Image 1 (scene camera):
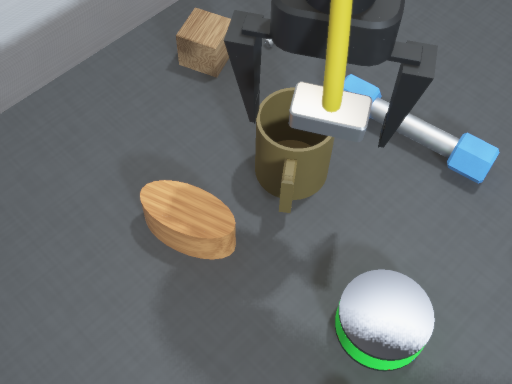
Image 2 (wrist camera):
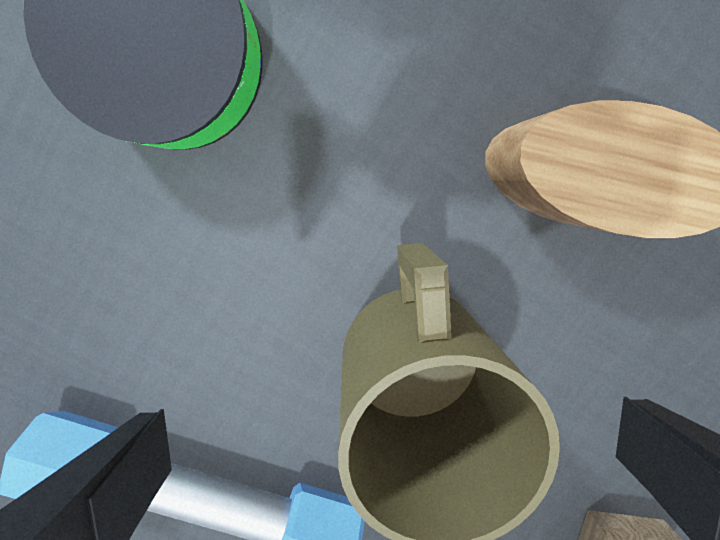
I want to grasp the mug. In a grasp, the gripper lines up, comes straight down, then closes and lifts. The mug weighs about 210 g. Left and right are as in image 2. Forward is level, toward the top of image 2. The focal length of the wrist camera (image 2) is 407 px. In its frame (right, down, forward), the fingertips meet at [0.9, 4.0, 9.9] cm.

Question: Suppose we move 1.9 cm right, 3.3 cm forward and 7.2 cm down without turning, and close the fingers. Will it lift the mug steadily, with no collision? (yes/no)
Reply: yes

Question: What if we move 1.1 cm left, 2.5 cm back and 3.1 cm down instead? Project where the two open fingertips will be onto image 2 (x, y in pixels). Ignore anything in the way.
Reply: [181, 449] and [515, 439]

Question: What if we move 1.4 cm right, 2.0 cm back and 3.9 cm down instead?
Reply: [263, 421] and [578, 412]

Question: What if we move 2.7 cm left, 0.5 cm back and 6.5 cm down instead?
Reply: [171, 349] and [447, 343]

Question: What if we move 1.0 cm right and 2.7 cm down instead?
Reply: [240, 385] and [596, 376]

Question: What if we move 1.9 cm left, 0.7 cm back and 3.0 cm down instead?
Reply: [149, 402] and [496, 393]

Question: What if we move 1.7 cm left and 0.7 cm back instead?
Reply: [101, 465] and [549, 452]

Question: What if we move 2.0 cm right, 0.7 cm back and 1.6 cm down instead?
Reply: [266, 426] and [647, 416]

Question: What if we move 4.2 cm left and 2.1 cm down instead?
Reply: [52, 397] and [433, 387]
